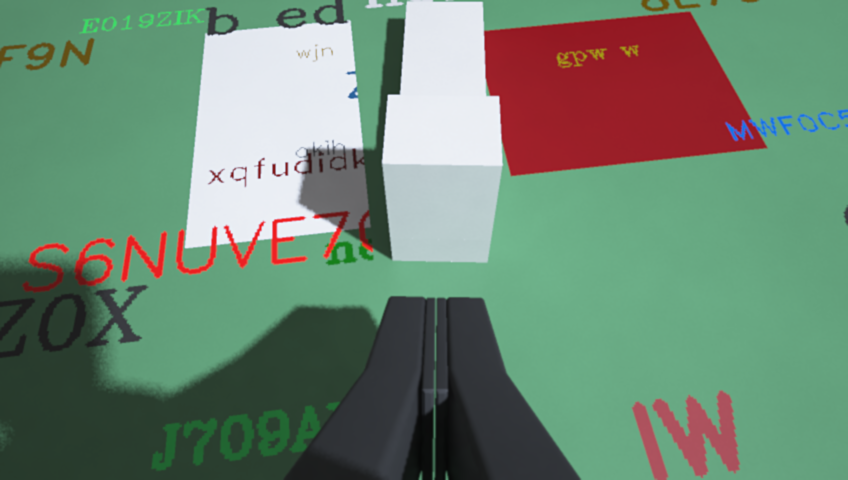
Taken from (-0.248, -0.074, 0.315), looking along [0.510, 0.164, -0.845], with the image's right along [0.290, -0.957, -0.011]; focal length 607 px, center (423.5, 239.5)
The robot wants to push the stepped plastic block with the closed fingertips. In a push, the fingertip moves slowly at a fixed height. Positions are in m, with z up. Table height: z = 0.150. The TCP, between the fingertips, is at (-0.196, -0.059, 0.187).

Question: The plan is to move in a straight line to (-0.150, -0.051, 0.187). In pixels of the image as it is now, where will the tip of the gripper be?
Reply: (455, 177)

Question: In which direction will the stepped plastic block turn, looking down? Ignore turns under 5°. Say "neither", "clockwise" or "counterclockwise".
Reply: neither
